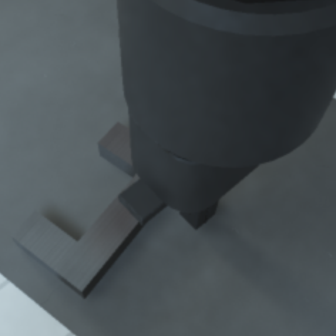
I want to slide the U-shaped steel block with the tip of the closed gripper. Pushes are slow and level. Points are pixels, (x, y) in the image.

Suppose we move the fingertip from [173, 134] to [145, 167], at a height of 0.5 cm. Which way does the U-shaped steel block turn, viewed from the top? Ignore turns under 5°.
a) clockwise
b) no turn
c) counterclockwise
b
